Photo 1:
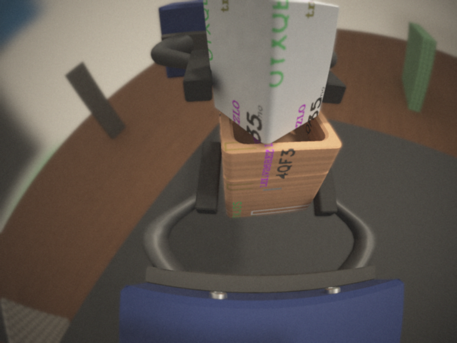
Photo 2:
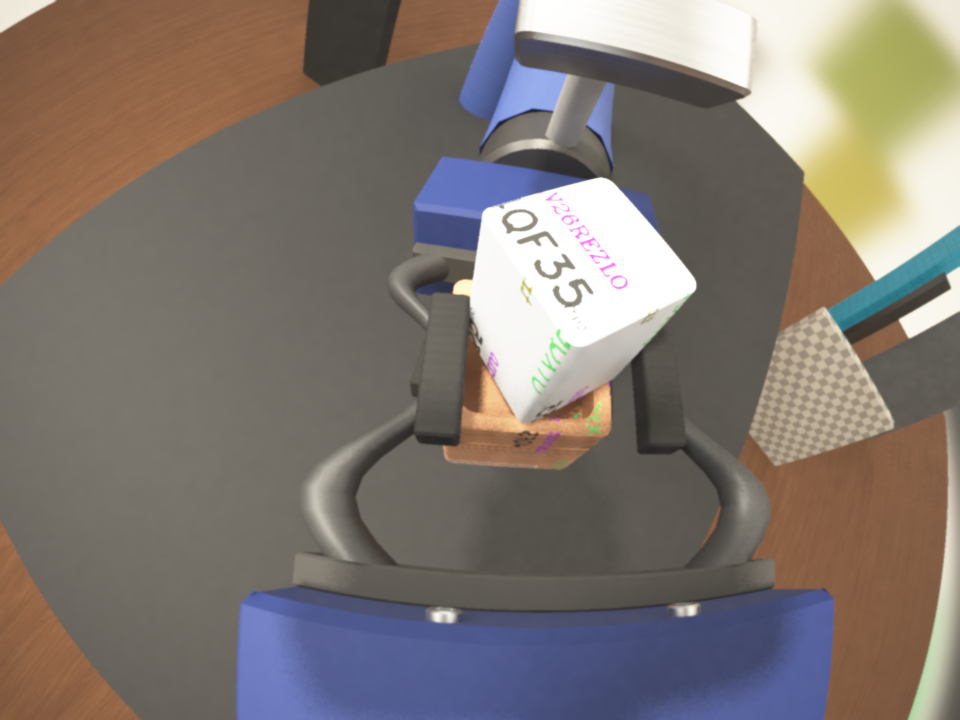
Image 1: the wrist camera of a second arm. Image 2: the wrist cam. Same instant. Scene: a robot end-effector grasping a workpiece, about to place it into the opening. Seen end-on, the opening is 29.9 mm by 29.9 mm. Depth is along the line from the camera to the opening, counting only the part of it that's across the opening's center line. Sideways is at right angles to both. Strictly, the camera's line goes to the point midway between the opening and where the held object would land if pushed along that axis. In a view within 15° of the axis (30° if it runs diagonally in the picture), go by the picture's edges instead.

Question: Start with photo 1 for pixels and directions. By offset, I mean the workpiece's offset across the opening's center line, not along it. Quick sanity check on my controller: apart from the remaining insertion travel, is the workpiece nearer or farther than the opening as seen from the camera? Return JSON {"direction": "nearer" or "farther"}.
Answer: {"direction": "nearer"}
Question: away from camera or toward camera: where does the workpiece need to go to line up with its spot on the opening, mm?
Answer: away from camera, 0.9 mm
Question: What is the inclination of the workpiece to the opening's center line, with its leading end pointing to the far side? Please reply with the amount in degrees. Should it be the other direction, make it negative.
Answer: 1
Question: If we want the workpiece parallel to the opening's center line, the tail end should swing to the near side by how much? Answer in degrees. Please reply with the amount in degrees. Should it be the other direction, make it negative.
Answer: -1
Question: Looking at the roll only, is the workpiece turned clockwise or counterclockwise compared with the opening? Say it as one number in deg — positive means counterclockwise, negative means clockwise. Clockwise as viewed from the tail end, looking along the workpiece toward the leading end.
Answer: 32
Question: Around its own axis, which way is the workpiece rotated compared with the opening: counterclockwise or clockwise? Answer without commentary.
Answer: Counterclockwise
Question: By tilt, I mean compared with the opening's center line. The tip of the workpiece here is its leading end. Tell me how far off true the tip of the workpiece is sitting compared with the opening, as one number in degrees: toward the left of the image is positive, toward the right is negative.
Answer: -2°
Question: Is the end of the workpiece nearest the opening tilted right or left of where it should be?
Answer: right
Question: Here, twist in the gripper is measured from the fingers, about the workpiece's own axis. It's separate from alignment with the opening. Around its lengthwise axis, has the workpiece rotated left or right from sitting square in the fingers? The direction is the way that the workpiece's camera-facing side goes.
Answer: Right
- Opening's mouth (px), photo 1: (274, 111)
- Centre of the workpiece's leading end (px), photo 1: (267, 108)
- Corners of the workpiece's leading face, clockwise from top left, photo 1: (212, 105), (267, 84), (320, 114), (265, 146)
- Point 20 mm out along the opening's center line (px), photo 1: (281, 56)
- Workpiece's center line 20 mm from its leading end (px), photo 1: (270, 51)
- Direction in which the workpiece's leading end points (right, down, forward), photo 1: [0.05, 0.64, 0.77]
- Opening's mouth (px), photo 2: (530, 352)
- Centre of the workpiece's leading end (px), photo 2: (542, 350)
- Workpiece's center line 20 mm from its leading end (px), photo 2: (566, 303)
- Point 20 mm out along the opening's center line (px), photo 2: (547, 305)
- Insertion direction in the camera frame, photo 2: [-0.07, 0.43, 0.90]
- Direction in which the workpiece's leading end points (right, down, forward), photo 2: [-0.10, 0.43, 0.90]
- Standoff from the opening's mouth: 1.3 mm
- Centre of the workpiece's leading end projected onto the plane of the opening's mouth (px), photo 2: (541, 353)
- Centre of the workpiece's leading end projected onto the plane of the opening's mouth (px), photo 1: (266, 111)
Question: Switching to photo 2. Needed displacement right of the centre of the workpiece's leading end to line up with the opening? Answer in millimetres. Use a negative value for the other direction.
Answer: -2.5
